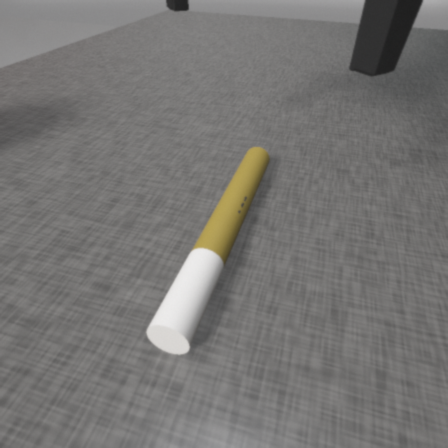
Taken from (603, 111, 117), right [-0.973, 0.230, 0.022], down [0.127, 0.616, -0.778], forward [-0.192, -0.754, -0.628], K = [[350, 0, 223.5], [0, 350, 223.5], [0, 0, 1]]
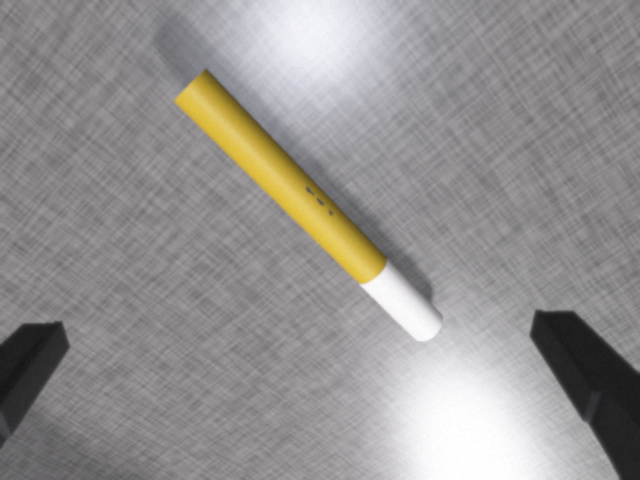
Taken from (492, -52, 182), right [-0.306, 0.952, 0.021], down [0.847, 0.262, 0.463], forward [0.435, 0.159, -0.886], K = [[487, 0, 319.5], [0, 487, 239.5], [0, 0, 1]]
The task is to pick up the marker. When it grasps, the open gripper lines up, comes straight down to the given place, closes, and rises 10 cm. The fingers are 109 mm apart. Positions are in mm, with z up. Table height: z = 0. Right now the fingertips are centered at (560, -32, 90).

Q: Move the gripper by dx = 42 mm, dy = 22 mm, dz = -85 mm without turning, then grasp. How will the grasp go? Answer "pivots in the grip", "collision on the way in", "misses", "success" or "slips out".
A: success

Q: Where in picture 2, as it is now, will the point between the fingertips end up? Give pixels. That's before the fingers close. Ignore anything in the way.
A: (324, 293)
